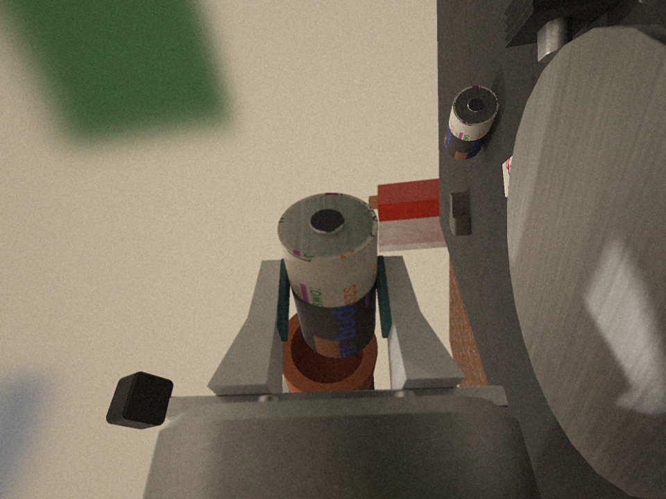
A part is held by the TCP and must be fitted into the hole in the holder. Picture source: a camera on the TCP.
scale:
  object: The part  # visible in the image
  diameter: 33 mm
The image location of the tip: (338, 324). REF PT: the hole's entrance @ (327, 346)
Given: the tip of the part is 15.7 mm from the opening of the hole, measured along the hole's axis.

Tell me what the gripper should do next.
Swing the part's rear end 3° right and 7° closer to the camera, pivoting on its tip. Move the part 5.4 mm left and 3.5 mm closer to the camera. Then push it straight in.
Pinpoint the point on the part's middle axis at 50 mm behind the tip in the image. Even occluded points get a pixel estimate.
(329, 246)
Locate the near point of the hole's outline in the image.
(328, 383)
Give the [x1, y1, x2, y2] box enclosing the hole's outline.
[290, 313, 364, 383]
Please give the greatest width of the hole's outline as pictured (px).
74 px
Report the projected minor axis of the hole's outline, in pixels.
70 px
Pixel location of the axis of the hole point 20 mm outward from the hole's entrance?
(326, 327)
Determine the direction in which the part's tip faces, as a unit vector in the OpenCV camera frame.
[0.07, 0.69, 0.72]
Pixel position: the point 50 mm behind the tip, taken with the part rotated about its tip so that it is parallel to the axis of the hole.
(337, 258)
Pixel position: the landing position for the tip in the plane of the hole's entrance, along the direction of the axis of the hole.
(338, 338)
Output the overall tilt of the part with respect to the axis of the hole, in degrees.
7°
